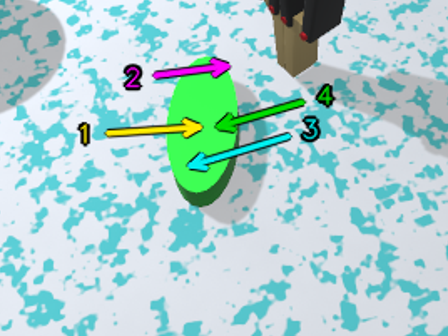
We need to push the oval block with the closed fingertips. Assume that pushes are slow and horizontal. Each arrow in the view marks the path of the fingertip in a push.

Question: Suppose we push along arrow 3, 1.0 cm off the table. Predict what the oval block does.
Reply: It slides, and turns clockwise by about 35° (seen from above).
